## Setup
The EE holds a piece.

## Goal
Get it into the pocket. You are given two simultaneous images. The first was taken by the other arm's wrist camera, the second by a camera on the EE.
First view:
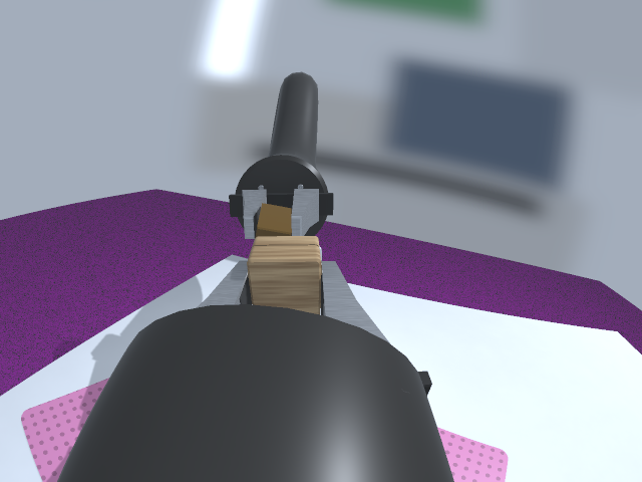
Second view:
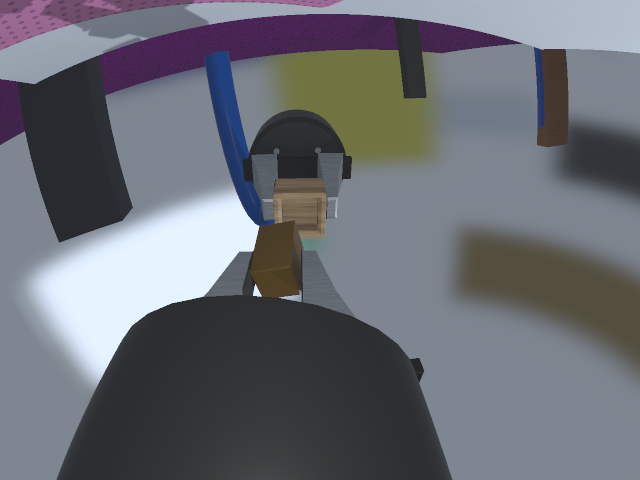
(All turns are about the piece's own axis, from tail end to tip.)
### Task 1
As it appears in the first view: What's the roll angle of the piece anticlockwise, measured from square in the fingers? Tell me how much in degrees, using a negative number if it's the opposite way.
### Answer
-13

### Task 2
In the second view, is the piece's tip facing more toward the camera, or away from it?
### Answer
away
